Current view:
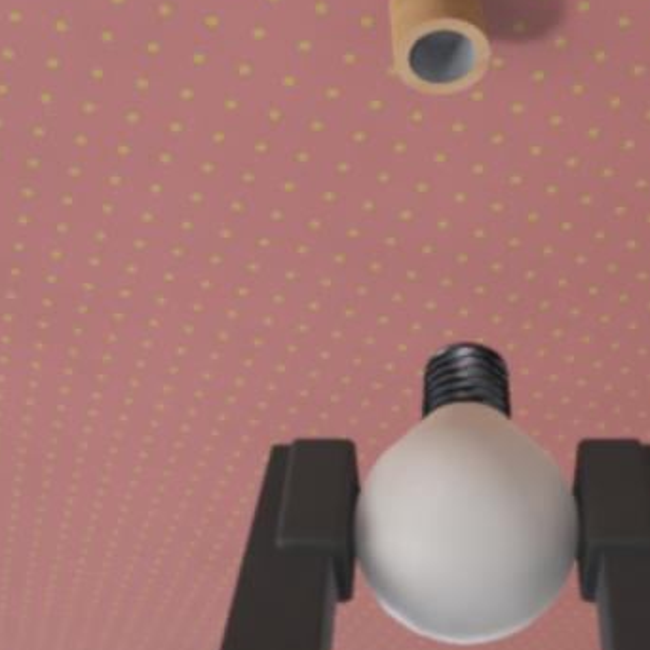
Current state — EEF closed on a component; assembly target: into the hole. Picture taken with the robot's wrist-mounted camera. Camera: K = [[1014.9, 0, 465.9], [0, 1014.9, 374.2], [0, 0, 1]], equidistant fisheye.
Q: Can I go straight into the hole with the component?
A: No. Swing the component's back end 5° right and 12° to the far side, pivoting on its leading end. Shift the component 3 mm right. Then guide it straight in.
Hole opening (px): (442, 57)
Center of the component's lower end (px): (466, 372)
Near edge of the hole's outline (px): (438, 30)
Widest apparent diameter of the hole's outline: 69 px
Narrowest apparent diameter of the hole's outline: 54 px
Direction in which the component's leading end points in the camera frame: [0.00, -0.68, 0.73]
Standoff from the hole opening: 70 mm
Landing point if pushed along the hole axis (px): (426, 58)
